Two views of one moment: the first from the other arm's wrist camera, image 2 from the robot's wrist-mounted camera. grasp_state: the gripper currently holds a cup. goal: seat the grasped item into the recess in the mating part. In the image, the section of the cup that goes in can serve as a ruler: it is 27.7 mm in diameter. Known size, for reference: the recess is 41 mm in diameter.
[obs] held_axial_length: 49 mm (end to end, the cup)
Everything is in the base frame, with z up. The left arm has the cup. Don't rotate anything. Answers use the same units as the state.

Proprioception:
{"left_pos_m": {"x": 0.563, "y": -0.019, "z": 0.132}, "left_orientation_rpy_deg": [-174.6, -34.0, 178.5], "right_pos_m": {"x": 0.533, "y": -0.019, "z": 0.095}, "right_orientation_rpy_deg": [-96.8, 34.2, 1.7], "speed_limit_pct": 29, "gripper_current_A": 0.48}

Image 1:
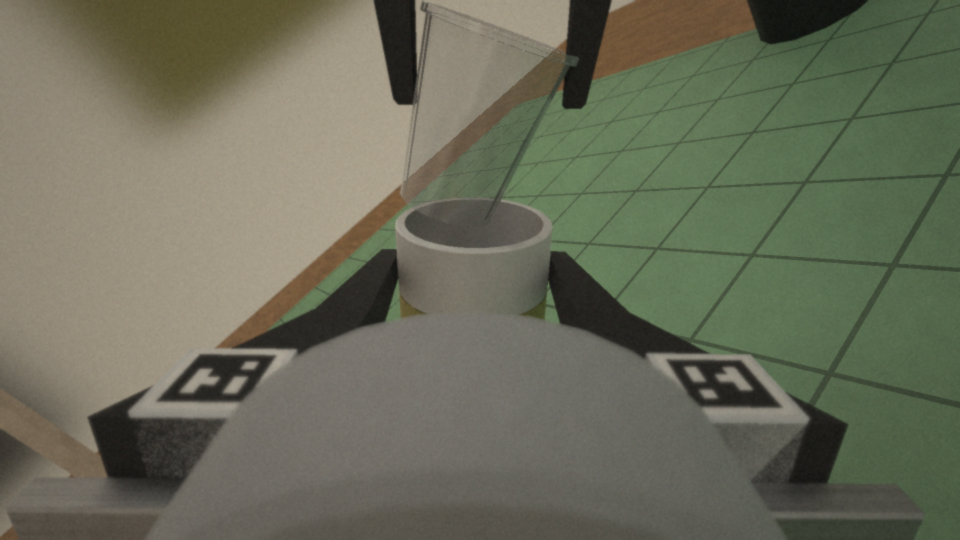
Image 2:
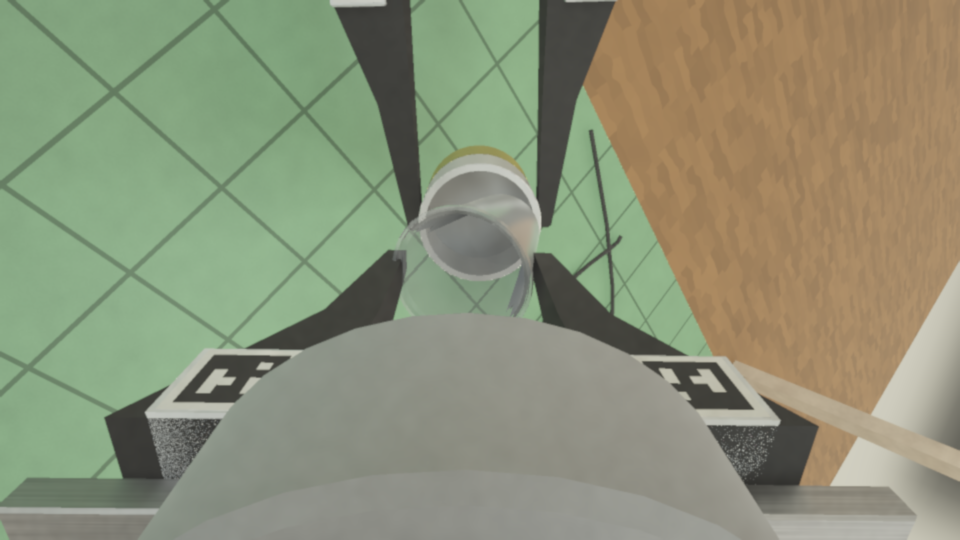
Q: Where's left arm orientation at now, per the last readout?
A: [-174.6, -34.0, 178.5]

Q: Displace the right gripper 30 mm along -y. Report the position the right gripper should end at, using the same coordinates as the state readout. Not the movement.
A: {"x": 0.533, "y": -0.049, "z": 0.095}
